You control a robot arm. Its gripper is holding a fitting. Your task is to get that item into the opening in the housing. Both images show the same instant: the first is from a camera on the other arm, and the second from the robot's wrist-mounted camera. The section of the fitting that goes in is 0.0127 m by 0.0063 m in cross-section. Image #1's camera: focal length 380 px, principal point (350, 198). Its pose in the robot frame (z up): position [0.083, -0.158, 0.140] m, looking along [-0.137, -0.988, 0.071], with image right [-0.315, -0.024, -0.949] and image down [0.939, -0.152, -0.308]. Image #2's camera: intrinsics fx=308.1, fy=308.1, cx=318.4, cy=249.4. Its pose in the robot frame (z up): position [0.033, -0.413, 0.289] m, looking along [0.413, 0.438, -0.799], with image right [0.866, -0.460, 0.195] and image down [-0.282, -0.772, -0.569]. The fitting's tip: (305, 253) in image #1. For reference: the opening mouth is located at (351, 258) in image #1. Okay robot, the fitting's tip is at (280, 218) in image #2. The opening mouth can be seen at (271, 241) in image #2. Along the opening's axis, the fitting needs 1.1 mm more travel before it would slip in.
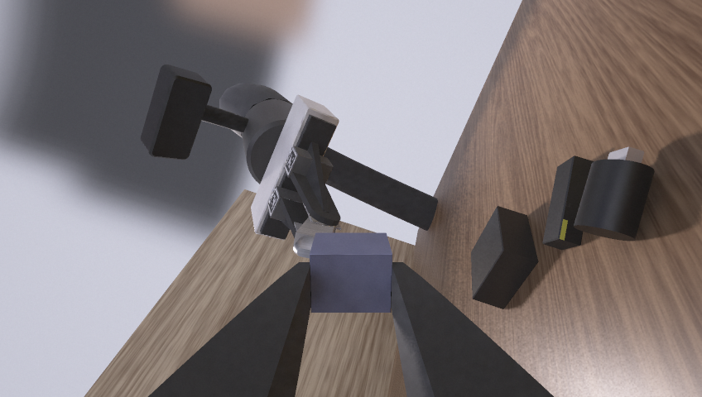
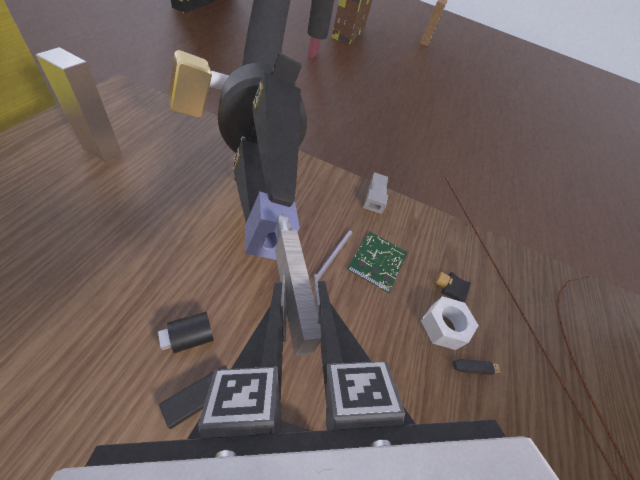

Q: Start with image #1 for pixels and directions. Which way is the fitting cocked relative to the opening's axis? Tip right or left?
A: Left
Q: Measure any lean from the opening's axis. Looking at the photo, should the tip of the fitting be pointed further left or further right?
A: It should be pointed further right.
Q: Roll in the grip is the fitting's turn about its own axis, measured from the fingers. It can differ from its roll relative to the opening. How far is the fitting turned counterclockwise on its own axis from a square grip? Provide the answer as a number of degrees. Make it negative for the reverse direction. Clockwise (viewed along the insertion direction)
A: -15
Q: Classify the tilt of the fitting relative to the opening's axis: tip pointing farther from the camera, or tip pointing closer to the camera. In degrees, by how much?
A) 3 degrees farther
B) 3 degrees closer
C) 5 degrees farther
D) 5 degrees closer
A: D
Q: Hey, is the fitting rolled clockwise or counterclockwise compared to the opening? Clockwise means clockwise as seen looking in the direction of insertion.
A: Counterclockwise
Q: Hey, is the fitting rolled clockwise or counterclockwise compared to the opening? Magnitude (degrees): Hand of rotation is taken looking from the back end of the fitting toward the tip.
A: 11 degrees counterclockwise
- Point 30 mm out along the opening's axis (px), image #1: (351, 235)
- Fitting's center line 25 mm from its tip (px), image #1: (313, 239)
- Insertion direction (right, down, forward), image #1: [0.00, 0.22, -0.97]
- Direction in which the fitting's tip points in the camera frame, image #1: [-0.03, 0.13, -0.99]
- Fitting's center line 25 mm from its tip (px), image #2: (288, 255)
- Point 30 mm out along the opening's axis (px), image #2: (274, 283)
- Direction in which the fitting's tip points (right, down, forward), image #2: [-0.23, -0.77, 0.59]
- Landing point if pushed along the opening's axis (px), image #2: (280, 217)
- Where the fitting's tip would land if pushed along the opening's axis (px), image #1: (305, 254)
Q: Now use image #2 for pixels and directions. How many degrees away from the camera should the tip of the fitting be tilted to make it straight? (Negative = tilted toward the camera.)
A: 4°
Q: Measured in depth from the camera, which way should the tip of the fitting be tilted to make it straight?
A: Away from the camera
